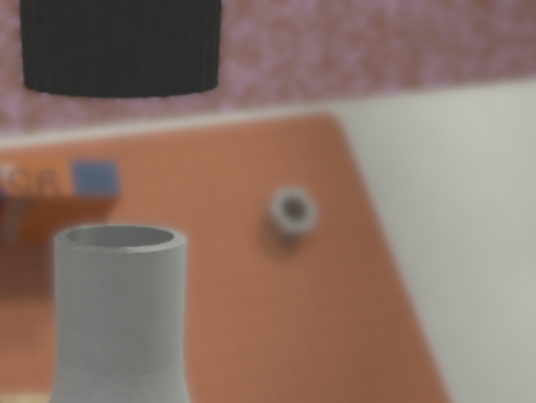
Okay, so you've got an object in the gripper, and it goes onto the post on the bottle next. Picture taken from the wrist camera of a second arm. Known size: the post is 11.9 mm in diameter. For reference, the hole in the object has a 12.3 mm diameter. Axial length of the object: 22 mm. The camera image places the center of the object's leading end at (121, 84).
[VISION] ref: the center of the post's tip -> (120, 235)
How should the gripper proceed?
Swing the object's tail end 6.4° further from the camera, pivoting on its leading end. Then push it straight on.

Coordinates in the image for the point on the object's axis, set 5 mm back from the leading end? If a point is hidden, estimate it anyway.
(120, 20)

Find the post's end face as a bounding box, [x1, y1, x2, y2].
[53, 222, 186, 250]

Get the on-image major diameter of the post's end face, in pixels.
133

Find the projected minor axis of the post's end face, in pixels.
27

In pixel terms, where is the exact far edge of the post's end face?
(120, 222)

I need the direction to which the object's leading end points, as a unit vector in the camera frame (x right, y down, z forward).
[0.00, 0.91, 0.42]

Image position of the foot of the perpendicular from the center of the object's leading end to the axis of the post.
(120, 84)

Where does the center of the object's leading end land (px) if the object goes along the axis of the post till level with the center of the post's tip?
(120, 235)

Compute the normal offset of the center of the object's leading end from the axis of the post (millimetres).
0.0
